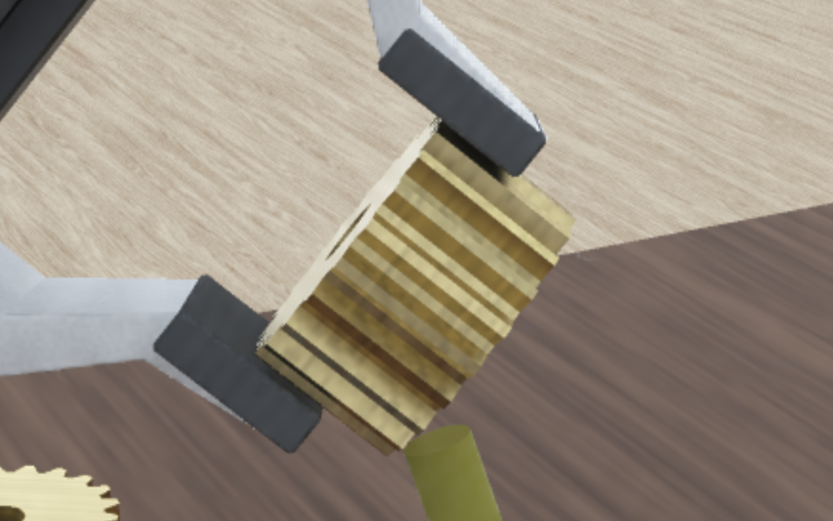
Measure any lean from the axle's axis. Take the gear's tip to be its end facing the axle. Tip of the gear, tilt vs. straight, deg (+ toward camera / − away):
7°
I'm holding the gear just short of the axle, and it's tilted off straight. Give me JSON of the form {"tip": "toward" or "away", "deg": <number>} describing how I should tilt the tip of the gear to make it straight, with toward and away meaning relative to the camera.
{"tip": "away", "deg": 7}
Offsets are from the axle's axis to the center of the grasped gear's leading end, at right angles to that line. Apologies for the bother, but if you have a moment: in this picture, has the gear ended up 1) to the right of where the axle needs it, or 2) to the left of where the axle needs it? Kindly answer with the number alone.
1
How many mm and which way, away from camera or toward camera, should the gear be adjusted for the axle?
1.8 mm away from the camera.
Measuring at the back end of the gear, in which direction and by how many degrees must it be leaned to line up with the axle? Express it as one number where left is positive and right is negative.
-32°
